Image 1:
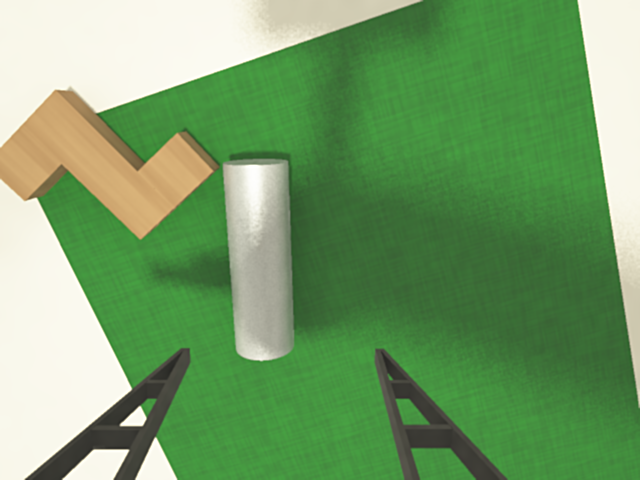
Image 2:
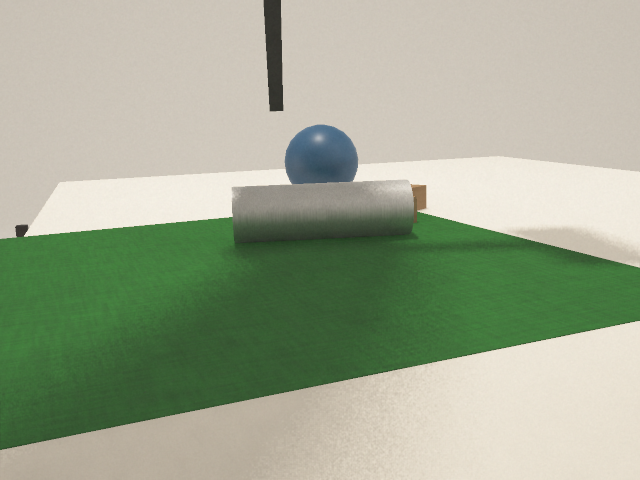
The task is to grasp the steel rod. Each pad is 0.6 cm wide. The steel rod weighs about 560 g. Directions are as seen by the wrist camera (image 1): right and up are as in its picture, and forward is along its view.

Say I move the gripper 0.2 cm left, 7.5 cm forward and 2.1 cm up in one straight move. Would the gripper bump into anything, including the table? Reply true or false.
true

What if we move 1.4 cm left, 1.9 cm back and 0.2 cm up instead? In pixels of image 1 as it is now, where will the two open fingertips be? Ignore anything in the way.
[135, 364] and [341, 364]

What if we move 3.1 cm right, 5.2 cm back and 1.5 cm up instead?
[247, 347] and [502, 348]

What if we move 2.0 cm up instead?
[190, 304] and [374, 305]

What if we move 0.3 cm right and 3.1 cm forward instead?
[215, 338] and [373, 338]
